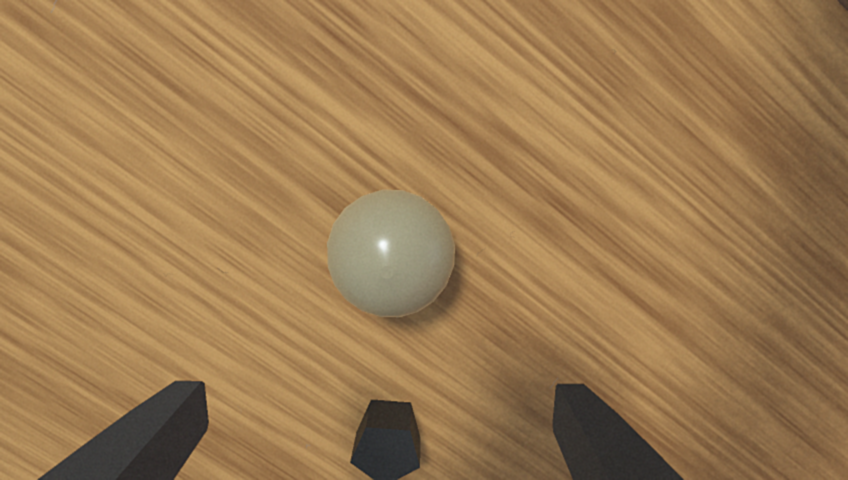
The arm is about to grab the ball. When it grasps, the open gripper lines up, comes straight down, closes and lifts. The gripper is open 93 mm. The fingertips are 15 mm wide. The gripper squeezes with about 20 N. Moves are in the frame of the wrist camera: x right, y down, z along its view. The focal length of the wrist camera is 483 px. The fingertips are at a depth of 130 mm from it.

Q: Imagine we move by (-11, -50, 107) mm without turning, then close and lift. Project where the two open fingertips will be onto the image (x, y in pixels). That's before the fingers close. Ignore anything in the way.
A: (282, 226) and (472, 228)

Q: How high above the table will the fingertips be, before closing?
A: 31 mm

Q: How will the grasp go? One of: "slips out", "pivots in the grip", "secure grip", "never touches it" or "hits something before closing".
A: secure grip

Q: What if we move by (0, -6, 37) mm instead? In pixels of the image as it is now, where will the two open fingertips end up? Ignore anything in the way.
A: (255, 349) and (524, 351)

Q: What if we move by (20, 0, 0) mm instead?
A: (282, 402) and (629, 405)

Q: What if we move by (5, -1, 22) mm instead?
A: (253, 374) and (549, 377)

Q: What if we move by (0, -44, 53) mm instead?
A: (269, 238) and (516, 241)

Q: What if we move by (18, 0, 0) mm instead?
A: (274, 402) and (621, 405)

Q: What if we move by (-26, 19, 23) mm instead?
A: (156, 438) and (451, 440)
